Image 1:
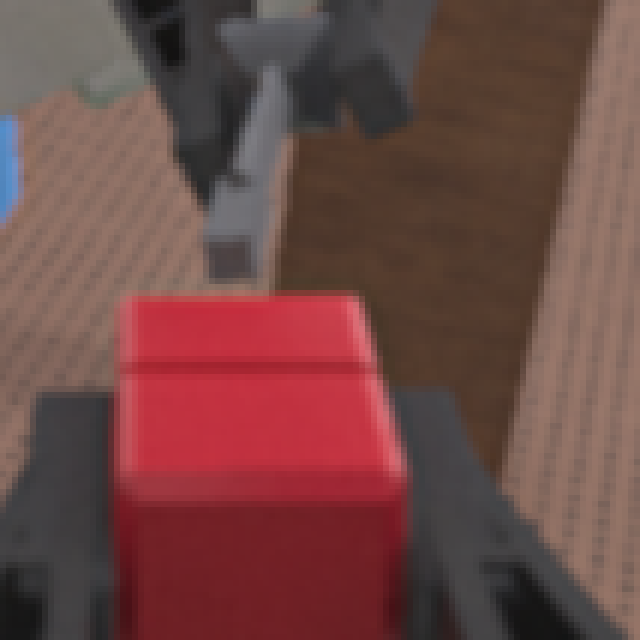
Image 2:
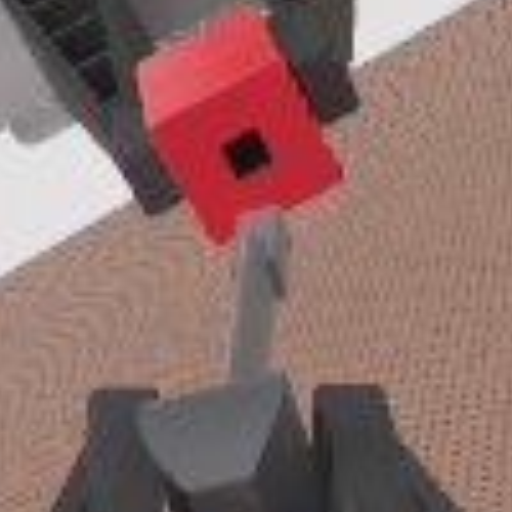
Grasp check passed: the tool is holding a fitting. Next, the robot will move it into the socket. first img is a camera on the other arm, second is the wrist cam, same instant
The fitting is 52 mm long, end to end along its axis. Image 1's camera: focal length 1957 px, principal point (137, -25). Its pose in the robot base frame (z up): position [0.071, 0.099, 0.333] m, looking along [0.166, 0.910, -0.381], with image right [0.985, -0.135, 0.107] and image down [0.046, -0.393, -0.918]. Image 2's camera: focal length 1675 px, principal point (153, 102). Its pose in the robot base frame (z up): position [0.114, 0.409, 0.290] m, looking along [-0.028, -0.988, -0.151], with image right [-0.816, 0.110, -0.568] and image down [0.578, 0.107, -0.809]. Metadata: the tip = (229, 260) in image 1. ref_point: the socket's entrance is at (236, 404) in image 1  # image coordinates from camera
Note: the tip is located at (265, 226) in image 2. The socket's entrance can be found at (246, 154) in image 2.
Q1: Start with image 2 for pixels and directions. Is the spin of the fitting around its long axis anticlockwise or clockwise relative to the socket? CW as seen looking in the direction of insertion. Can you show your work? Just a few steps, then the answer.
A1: Across its tip, its midline runs from (245, 231) to (285, 221)
Matched to the socket, that would run from (246, 235) to (284, 218)
So it's rolled about 10° clockwise
=> Clockwise
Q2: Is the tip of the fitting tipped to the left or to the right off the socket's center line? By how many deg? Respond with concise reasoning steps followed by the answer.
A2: Tip at (265, 226)
50 mm back along its center line: (232, 497)
If it were straight, that would be at (352, 473)
The difference has a component of 121.3 px to the left
At about 13.43 px/mm, that's 121.3 / 13.43 = 9.0 mm
Its back end leans asin(9.0 / 50) = 10° that way, so its tip points to the right
=> 10° right
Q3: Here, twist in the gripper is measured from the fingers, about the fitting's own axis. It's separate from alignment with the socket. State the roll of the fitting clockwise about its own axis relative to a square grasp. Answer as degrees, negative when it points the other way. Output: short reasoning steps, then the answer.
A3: Across its tip, its midline runs from (245, 231) to (285, 221)
Square in the fingers, that would run from (244, 226) to (286, 227)
So it's rolled about 18° anticlockwise
=> -18
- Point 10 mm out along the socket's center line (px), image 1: (229, 344)
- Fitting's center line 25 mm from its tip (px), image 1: (261, 148)
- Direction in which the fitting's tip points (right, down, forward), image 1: [-0.17, 0.30, -0.94]
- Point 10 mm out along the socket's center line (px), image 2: (257, 183)
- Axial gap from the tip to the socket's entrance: 24.5 mm
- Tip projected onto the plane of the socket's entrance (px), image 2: (238, 149)
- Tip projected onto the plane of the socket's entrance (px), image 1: (245, 392)
